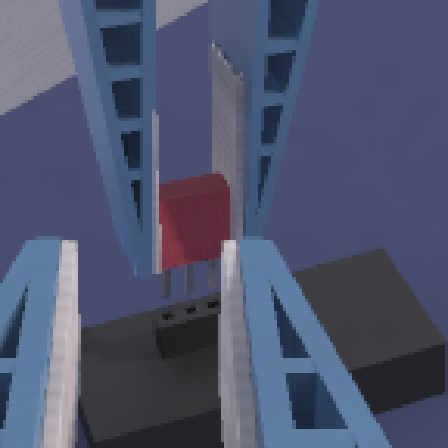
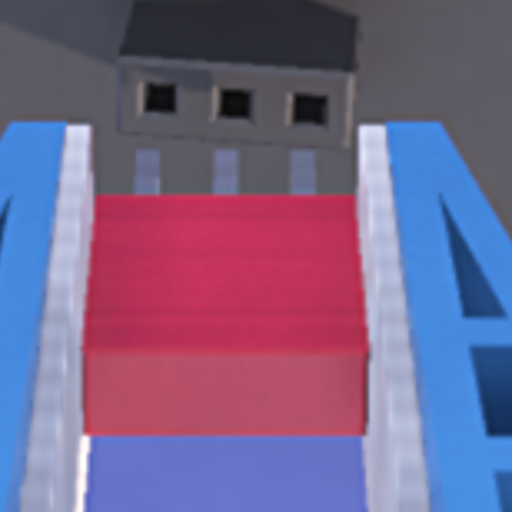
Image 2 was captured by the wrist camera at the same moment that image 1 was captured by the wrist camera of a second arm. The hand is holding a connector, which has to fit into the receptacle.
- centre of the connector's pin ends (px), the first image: x=189, y=291
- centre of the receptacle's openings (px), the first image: x=190, y=309
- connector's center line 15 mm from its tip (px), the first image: x=188, y=233
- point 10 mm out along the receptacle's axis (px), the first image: x=185, y=272
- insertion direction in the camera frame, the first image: [0.12, 0.85, 0.52]
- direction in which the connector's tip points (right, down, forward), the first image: [0.03, 0.86, 0.50]
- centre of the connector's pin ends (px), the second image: x=225, y=161
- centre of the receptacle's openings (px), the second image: x=233, y=106
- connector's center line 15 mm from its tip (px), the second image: x=225, y=282
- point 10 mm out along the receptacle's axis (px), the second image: x=219, y=178
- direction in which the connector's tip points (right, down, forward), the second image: [0.00, -0.39, 0.92]
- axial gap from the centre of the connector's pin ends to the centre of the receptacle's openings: 5.8 mm
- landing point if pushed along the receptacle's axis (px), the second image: x=233, y=119
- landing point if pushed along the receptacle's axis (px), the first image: x=192, y=312

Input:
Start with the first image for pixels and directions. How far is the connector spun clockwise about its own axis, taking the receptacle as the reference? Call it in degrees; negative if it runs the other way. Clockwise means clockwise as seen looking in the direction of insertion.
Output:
-2

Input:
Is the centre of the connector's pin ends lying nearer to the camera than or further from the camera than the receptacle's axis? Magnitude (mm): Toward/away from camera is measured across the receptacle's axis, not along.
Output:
1.0 mm nearer

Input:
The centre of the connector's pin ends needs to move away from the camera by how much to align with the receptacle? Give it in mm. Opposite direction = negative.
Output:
1.0

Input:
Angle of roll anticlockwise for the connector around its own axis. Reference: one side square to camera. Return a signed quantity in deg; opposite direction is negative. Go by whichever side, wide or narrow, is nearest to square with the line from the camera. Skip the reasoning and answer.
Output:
18

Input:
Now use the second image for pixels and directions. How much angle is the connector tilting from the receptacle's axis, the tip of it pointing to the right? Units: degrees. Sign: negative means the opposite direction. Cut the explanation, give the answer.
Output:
-5

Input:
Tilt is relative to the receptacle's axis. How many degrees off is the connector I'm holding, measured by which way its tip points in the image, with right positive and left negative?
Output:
-5°
